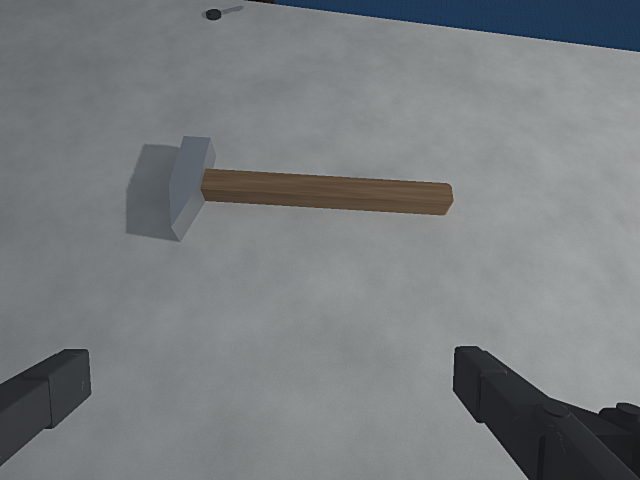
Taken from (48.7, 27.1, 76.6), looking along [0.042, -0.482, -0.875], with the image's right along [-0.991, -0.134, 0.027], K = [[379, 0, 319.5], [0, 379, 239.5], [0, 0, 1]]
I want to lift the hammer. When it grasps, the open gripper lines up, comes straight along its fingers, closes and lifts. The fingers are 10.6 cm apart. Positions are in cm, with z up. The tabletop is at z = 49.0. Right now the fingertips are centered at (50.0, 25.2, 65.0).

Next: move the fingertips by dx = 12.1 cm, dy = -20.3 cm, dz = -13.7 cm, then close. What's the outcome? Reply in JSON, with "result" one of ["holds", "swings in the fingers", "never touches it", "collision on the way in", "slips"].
{"result": "holds"}

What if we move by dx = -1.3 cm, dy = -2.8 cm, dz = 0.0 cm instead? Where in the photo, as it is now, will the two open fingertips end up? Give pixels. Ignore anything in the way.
(167, 288) and (489, 288)

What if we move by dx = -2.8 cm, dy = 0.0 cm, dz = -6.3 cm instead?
(227, 407) and (469, 404)

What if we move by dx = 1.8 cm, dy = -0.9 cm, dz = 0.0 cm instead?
(45, 332) and (392, 330)

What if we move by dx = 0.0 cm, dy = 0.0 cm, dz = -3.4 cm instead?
(136, 388) and (423, 385)

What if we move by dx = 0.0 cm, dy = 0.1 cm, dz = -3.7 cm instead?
(139, 393) and (420, 390)

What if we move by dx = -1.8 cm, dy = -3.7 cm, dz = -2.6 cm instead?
(208, 292) and (473, 292)

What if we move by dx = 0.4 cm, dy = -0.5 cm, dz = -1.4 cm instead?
(106, 360) and (426, 358)

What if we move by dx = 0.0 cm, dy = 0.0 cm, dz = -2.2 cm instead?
(123, 383) and (432, 380)
